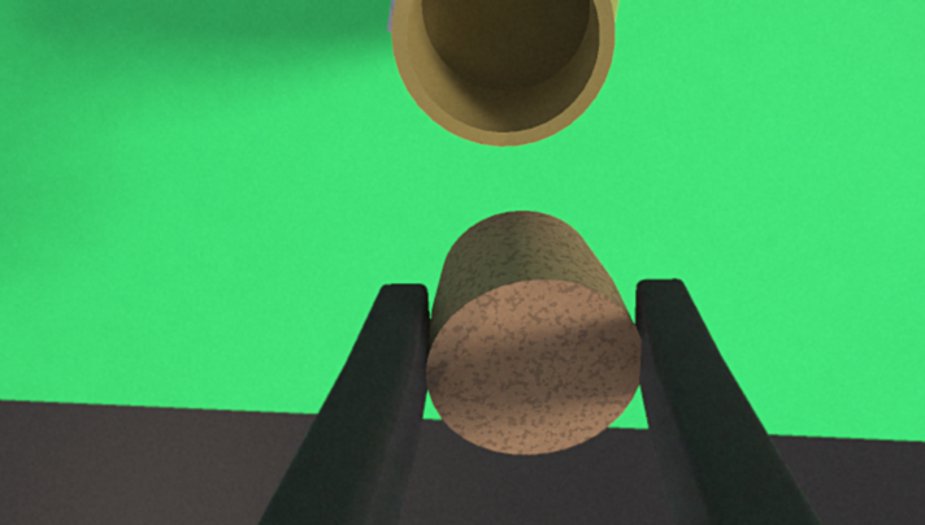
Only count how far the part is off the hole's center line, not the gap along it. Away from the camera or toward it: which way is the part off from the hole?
away
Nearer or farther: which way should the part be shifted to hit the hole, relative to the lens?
Nearer
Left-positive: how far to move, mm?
3.8 mm
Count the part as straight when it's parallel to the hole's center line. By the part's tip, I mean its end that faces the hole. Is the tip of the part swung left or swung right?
It's swung left.
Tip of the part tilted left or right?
Left
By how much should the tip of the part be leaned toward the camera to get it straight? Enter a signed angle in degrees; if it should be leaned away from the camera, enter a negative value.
-6.2°
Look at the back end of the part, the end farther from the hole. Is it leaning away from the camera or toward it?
Away
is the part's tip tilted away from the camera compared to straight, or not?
no
